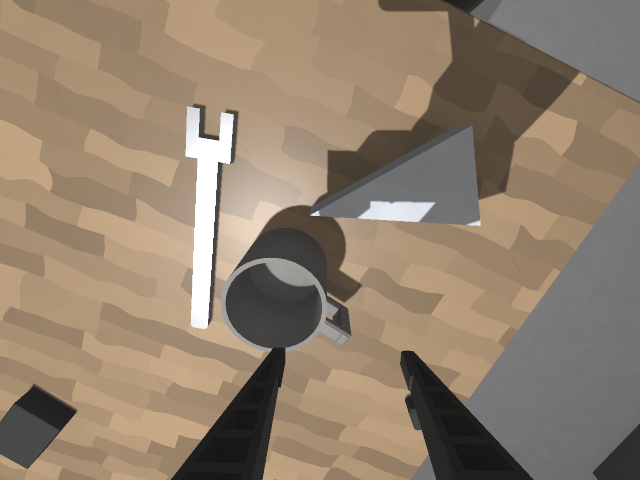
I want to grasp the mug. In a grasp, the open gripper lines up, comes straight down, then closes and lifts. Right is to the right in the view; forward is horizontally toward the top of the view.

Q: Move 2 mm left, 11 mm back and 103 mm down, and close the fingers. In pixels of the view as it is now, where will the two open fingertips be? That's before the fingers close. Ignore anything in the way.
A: (299, 284) and (368, 285)

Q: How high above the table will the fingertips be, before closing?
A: 41 mm

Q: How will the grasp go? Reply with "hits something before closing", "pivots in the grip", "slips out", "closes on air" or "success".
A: success

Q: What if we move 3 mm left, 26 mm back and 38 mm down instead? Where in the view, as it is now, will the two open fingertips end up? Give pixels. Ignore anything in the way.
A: (289, 350) and (378, 352)

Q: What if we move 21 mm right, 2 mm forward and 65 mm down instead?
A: (326, 290) and (409, 292)
